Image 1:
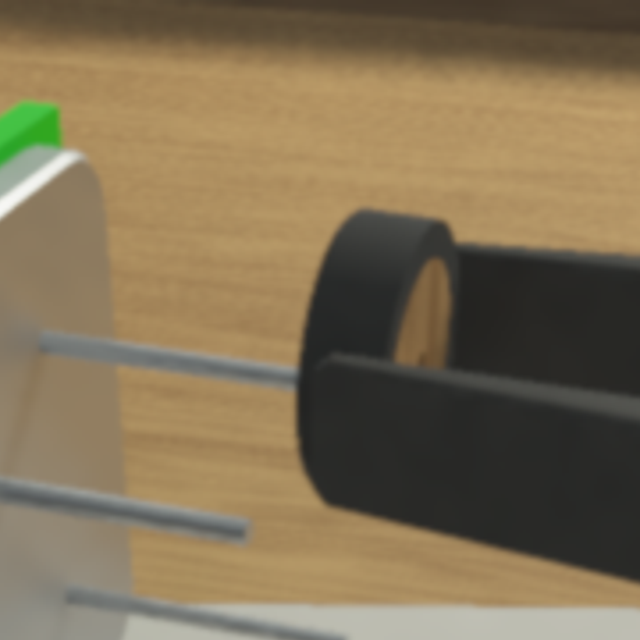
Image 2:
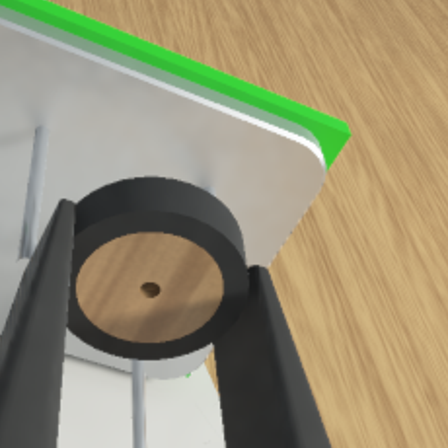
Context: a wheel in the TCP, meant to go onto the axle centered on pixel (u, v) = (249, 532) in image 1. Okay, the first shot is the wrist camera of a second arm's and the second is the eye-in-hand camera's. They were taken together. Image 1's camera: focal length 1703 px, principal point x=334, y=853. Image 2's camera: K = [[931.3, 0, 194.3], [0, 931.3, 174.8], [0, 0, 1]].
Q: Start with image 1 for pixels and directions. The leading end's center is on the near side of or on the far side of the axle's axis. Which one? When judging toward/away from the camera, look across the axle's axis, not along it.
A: Far side

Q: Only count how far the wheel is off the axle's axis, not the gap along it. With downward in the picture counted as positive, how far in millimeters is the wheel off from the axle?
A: -21.3 mm

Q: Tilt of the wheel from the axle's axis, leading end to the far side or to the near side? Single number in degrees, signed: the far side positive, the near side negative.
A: 1

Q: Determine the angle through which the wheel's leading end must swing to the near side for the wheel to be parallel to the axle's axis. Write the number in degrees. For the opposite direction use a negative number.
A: 1

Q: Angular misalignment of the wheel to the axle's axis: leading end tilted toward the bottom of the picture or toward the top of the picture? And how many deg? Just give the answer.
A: Up, 1 degree

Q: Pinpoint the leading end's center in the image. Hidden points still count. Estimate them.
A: x=338, y=353

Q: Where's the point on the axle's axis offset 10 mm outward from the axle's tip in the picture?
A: x=333, y=547

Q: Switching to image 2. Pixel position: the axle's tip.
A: x=25, y=264

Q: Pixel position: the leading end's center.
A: x=149, y=251

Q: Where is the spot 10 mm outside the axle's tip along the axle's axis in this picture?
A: x=20, y=303

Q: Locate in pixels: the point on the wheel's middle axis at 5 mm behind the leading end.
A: x=149, y=270

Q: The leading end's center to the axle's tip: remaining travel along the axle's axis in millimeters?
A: 5.1 mm

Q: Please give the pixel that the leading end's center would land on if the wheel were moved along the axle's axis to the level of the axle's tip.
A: x=148, y=232

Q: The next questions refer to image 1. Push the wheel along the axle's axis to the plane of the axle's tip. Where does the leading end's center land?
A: x=296, y=347
